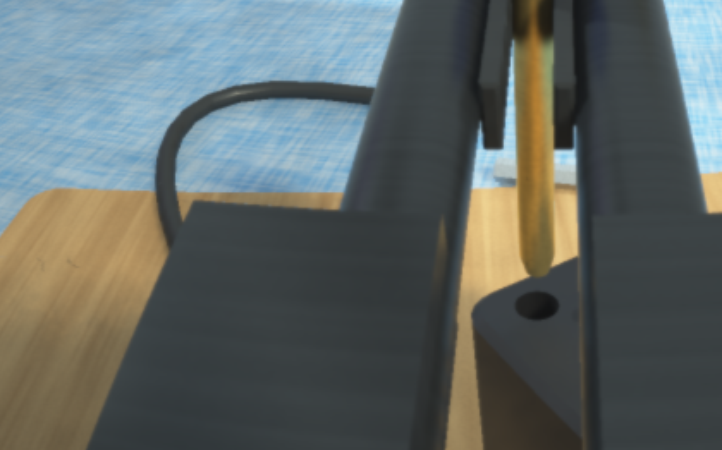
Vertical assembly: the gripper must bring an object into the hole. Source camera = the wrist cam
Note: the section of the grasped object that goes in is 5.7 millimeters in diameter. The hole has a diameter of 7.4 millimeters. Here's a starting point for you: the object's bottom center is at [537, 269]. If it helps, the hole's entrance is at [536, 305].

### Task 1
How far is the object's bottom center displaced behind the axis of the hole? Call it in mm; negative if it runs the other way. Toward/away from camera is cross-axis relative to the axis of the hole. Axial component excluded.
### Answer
+0.7
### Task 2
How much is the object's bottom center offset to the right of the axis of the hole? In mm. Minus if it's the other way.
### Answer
+0.2
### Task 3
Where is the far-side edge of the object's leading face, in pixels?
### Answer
[537, 262]
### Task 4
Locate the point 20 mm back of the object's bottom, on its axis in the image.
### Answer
[535, 165]
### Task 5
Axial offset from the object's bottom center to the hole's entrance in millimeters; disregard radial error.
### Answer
7.2 mm
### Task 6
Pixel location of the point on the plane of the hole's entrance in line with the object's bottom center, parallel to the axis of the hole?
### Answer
[538, 302]
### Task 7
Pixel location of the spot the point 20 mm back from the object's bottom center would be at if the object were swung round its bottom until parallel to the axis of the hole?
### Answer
[535, 165]
